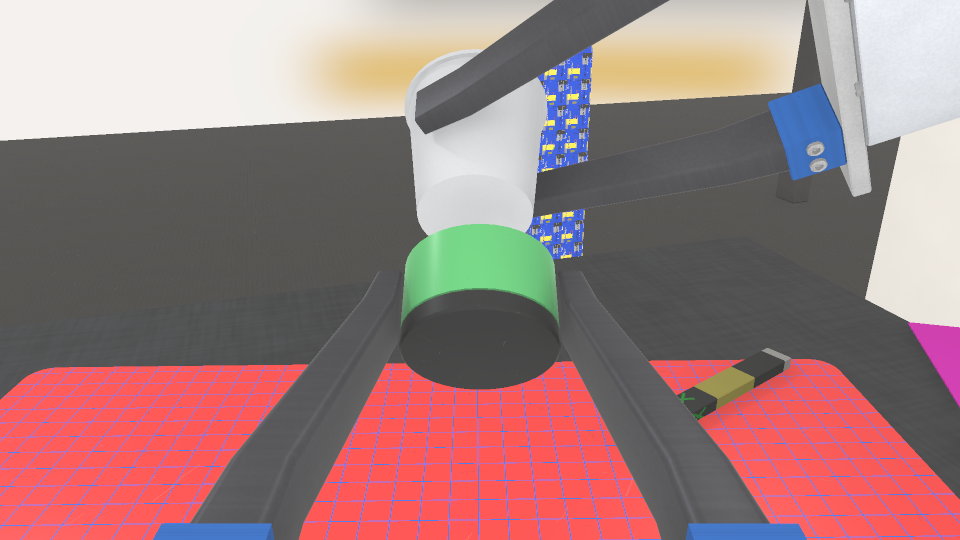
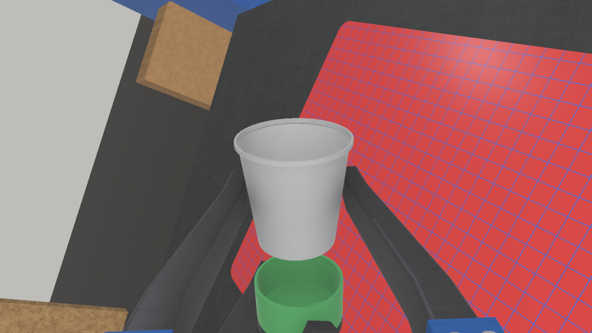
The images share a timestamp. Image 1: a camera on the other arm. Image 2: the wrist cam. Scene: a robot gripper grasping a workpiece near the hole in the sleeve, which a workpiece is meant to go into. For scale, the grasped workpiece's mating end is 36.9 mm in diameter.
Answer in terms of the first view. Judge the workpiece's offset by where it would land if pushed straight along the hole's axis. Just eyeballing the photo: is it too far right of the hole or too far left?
It's too far left.
